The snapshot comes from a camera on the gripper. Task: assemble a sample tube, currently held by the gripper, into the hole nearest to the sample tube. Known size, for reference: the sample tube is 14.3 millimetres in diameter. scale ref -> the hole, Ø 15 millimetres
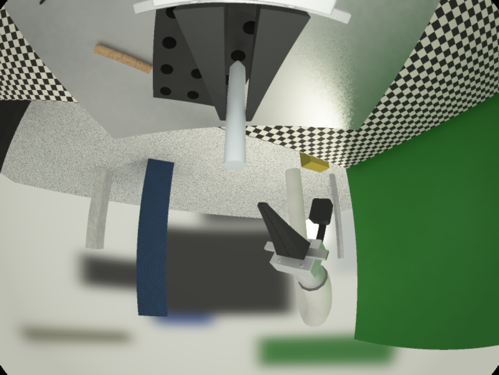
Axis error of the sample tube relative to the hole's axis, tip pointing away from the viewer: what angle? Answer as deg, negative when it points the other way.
0

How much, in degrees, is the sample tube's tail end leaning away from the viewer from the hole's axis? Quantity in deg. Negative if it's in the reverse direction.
0
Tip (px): (237, 61)
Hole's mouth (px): (238, 56)
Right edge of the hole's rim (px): (245, 56)
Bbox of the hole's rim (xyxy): [230, 50, 245, 61]
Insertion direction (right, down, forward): [-0.01, -0.95, 0.32]
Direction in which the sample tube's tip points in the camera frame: [-0.02, -0.95, 0.32]
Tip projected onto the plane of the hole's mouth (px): (238, 55)
